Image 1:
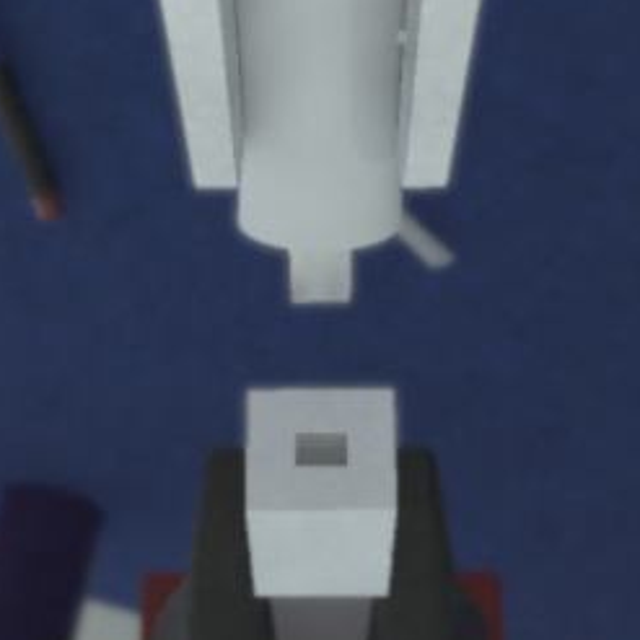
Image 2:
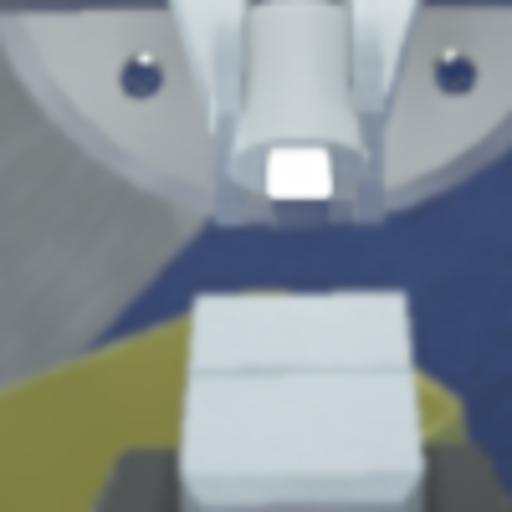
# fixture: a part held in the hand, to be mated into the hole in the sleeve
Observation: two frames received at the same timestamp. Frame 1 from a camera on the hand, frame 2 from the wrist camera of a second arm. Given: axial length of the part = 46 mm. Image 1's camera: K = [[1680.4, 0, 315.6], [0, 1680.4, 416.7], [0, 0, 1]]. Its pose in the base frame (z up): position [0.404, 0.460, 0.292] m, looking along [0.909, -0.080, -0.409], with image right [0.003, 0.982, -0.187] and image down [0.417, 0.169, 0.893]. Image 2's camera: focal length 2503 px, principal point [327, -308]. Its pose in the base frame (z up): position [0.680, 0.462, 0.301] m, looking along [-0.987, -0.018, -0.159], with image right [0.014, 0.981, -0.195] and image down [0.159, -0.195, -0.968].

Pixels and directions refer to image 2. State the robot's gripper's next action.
It's lined up and straight, so push it straight in.
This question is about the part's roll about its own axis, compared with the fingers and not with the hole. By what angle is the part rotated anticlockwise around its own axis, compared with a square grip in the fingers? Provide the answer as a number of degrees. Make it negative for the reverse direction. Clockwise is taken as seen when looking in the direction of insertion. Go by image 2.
0
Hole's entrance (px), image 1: [321, 448]
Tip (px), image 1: [320, 286]
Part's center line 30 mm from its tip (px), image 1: [320, 14]
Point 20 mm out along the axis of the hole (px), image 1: [320, 341]
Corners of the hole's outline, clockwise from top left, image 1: [294, 432], [346, 432], [347, 464], [294, 464]
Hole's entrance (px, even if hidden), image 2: [300, 382]
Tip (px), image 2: [299, 211]
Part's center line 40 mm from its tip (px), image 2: [297, 44]
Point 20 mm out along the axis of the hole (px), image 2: [299, 256]
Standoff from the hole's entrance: 28.4 mm
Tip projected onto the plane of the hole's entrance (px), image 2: [300, 382]
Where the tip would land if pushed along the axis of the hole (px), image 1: [321, 448]
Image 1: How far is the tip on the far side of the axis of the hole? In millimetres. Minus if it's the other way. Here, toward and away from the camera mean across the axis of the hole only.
0.0
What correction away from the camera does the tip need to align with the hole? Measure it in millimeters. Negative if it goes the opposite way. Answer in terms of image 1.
0.0
